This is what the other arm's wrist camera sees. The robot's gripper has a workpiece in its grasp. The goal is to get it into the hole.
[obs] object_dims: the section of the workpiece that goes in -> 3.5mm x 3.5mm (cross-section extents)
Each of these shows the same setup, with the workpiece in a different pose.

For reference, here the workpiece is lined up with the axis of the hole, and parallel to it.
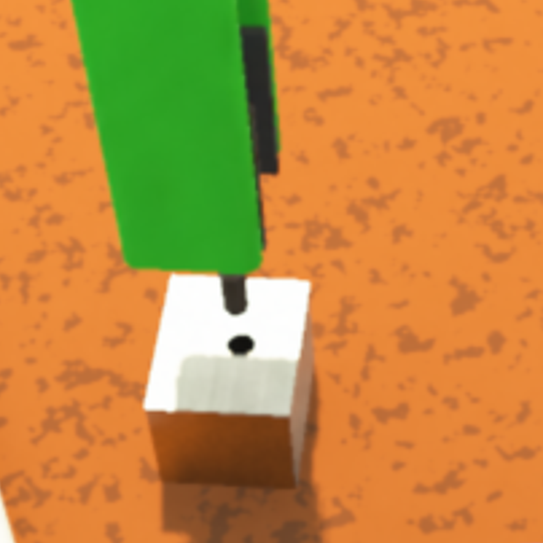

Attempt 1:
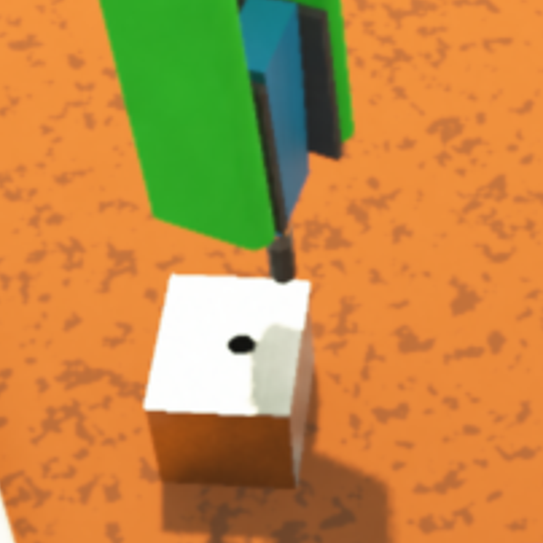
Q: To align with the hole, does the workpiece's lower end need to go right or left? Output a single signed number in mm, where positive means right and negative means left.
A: -7
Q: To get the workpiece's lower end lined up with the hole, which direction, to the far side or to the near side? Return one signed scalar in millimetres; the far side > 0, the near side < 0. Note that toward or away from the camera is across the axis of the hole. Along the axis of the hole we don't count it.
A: -4
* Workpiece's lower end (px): (283, 276)
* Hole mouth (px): (241, 344)
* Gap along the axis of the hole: 8 mm

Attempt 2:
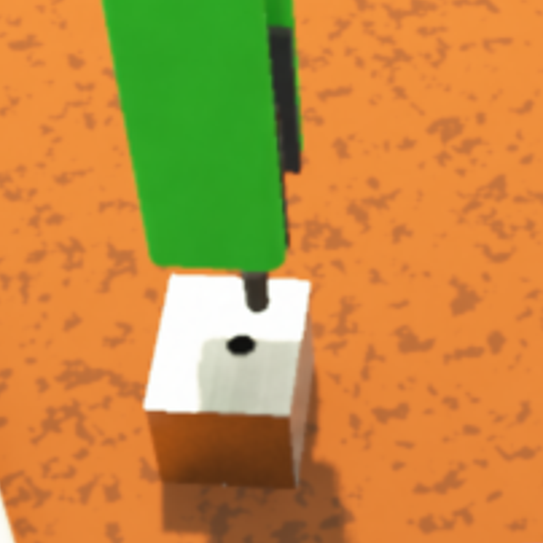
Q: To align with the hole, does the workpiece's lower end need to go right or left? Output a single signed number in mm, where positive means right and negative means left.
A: -3
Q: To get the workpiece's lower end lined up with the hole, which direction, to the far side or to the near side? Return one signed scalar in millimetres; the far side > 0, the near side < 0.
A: -2
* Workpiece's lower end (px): (258, 305)
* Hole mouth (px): (241, 344)
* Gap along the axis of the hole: 6 mm

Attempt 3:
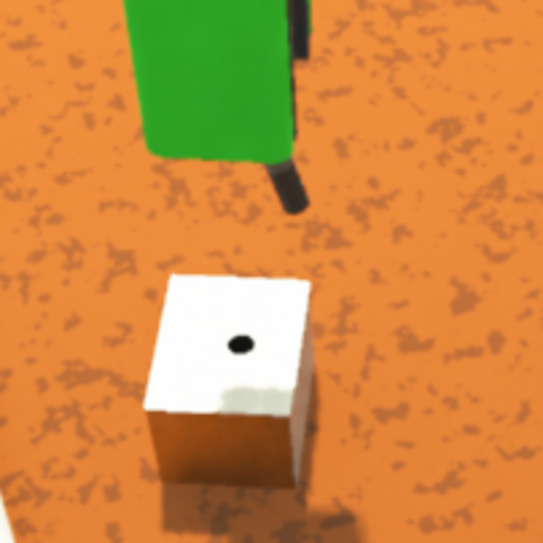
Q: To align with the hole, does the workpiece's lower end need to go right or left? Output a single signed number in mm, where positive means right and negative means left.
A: -9
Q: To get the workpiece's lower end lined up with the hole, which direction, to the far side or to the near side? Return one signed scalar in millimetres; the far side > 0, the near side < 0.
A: -1
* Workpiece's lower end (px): (297, 206)
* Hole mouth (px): (241, 344)
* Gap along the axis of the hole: 24 mm

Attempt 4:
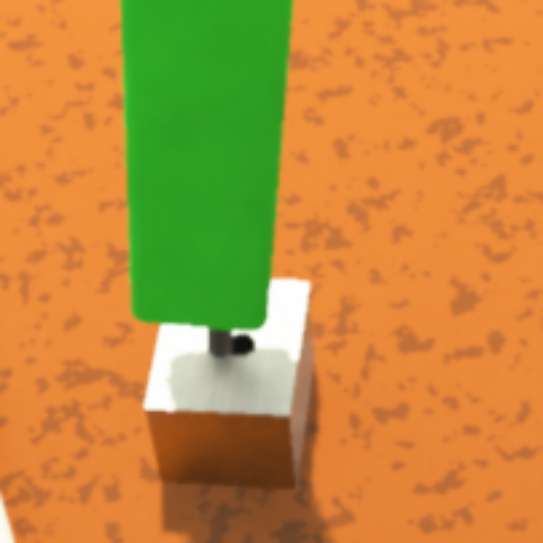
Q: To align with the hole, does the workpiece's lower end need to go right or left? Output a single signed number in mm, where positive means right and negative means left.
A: 3
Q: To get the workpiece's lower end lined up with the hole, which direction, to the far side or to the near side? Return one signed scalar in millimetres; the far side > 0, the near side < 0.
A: 0
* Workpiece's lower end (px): (219, 347)
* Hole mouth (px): (241, 344)
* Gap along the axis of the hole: 0 mm
